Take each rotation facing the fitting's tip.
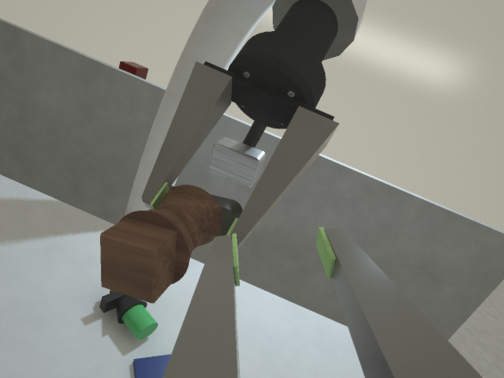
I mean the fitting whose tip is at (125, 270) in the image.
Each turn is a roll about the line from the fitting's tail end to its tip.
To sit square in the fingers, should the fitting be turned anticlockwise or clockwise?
clockwise
